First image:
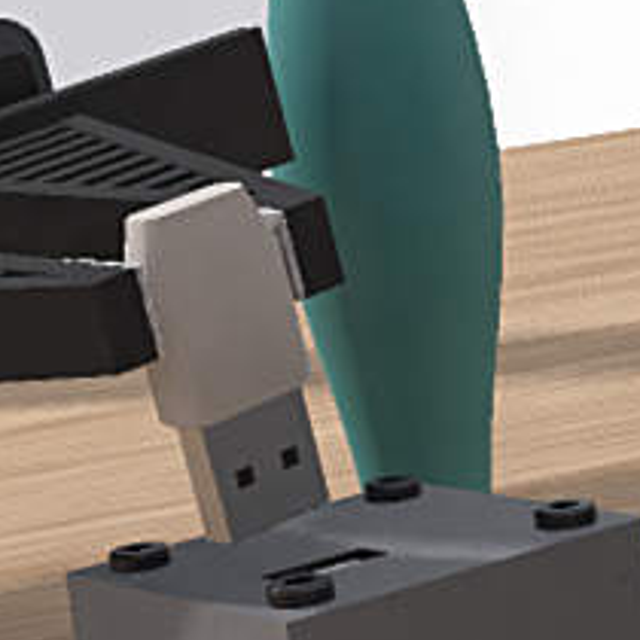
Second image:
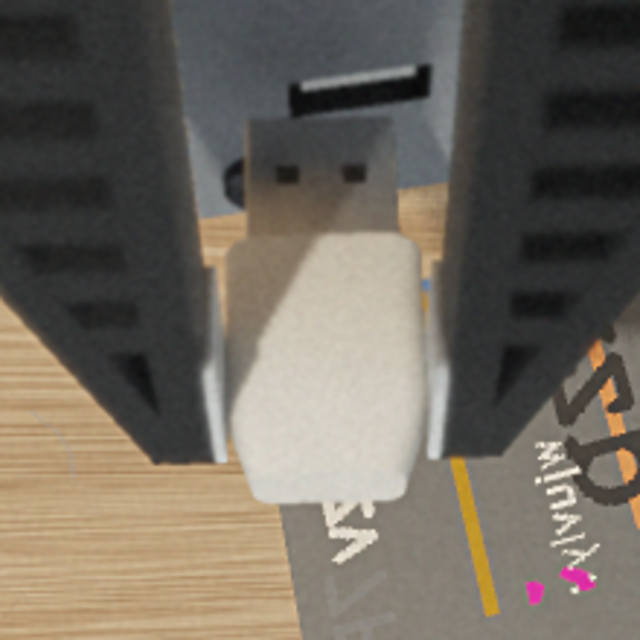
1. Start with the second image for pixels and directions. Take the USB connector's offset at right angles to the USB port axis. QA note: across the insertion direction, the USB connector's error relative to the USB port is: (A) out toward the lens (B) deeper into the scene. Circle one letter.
A

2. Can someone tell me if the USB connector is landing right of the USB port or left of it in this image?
It's landing left of it.

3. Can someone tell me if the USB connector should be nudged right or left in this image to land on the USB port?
It should be nudged right.

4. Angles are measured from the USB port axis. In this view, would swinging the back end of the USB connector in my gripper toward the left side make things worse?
Yes

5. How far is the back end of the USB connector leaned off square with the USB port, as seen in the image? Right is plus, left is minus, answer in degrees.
-9°

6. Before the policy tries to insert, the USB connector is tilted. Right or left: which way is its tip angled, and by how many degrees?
Right, 9 degrees
